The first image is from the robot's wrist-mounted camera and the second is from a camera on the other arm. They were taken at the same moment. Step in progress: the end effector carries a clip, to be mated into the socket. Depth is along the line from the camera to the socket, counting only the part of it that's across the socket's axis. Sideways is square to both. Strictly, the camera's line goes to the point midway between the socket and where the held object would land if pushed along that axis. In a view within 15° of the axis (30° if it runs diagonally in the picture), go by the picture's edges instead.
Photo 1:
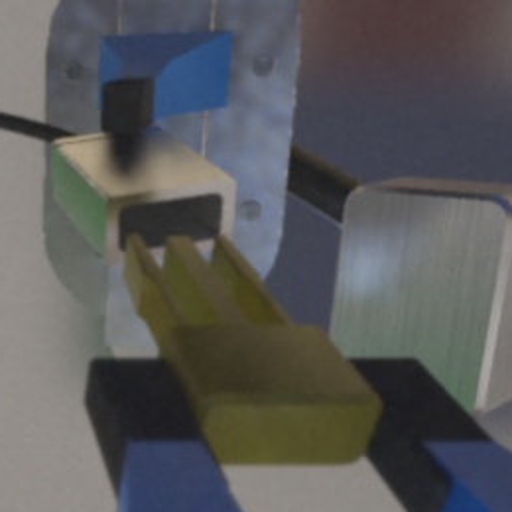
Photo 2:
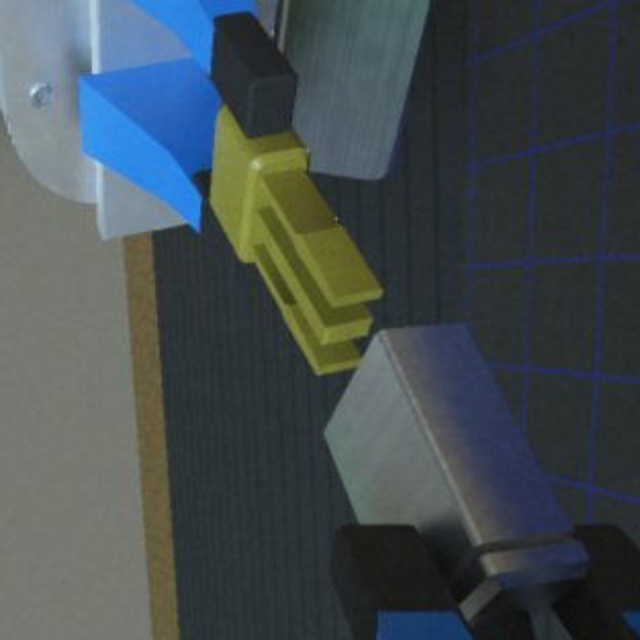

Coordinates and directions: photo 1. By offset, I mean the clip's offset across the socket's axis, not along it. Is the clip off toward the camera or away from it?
toward
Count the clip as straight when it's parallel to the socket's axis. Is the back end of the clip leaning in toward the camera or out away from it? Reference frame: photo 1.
toward
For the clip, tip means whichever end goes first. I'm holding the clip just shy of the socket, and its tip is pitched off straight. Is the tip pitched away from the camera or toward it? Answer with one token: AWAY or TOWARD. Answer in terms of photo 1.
AWAY
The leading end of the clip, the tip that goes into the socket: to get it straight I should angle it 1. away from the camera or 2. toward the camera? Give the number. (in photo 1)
2
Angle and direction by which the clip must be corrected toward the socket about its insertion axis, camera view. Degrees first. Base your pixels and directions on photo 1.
7° counterclockwise
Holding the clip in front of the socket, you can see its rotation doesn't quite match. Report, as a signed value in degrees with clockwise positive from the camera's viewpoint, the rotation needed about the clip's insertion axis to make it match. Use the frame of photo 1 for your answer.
-7 degrees
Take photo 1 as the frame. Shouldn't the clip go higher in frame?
Yes
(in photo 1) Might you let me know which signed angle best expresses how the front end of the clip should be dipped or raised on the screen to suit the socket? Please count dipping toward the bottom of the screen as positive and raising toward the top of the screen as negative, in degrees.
+6°
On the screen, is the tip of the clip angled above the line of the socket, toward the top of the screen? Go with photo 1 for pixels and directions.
Yes
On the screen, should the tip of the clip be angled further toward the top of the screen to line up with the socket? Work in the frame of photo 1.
No
